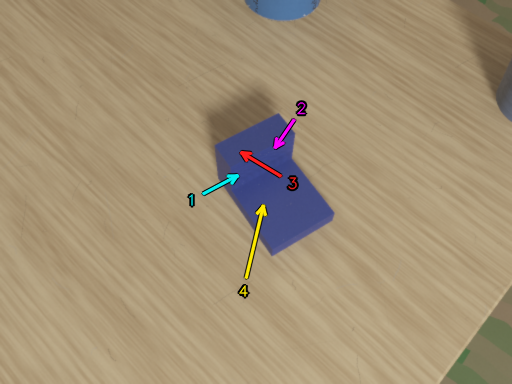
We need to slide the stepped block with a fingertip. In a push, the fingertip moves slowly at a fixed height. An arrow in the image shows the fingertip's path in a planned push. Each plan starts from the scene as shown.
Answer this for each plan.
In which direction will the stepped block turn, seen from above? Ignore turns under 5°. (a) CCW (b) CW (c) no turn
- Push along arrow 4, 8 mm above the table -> a
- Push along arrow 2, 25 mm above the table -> a
